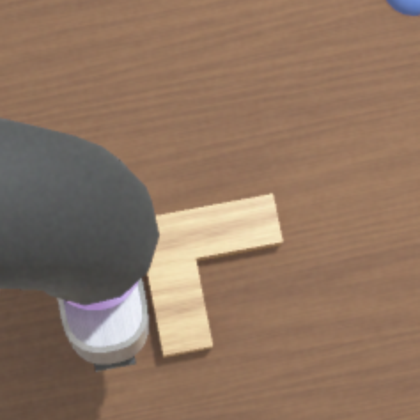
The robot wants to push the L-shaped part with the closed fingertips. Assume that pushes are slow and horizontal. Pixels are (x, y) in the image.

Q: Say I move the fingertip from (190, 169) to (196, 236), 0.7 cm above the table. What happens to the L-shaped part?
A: It slides along with almost no turn.
